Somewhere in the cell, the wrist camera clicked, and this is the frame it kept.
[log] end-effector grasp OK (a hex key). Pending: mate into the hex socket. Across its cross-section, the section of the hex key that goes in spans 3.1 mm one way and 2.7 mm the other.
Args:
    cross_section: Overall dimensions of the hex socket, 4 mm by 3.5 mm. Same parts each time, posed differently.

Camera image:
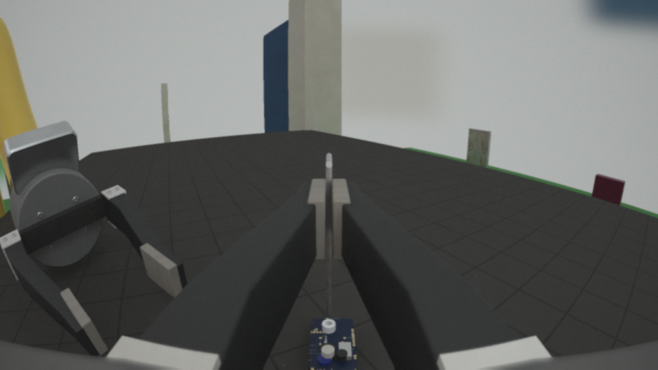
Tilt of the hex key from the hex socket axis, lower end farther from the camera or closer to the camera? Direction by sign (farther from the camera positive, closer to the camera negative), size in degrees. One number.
-2.9

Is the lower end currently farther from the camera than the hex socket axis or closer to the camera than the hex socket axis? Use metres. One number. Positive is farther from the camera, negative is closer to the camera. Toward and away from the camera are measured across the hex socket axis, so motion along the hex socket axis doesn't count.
-0.0011

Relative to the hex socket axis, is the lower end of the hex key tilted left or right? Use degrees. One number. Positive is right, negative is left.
-0.2

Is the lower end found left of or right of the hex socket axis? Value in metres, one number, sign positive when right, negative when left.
0.0000
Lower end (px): (328, 316)

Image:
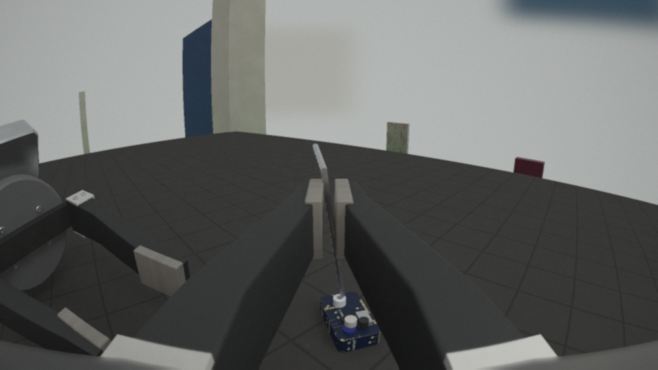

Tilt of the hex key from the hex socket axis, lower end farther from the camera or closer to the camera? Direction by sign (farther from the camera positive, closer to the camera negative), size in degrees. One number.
13.4

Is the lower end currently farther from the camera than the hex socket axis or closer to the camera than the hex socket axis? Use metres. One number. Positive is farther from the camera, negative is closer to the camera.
0.0009

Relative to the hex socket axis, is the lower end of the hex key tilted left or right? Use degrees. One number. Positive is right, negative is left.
6.5

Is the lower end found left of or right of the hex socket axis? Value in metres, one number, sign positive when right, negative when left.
0.0018
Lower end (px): (342, 295)

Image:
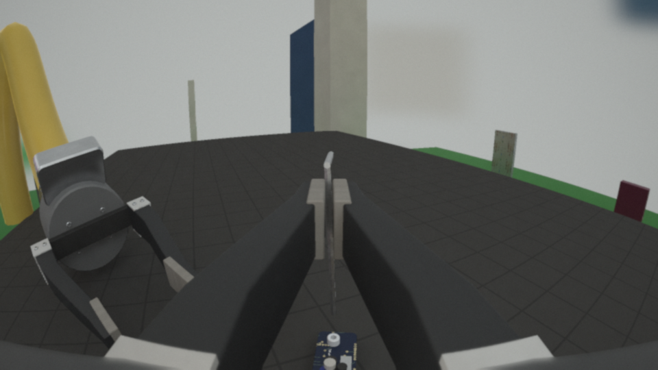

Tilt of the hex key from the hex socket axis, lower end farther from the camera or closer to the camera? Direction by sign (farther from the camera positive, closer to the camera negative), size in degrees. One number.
-1.3

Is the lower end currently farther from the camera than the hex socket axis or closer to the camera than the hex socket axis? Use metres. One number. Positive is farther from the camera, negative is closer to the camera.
-0.0046

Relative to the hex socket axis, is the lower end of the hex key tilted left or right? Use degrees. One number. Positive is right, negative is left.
2.2

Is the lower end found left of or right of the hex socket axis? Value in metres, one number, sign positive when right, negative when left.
-0.0001
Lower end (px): (333, 314)

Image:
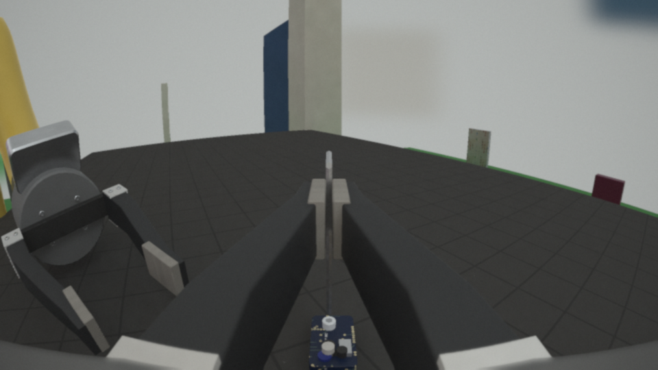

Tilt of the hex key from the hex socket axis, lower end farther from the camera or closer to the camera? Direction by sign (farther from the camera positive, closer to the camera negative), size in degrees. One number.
0.0

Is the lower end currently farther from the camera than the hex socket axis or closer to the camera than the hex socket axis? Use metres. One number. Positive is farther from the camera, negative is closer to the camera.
0.0000

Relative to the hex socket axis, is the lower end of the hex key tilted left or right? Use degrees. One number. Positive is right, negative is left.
0.0

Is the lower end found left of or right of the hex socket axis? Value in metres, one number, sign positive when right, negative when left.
0.0000
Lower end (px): (328, 313)
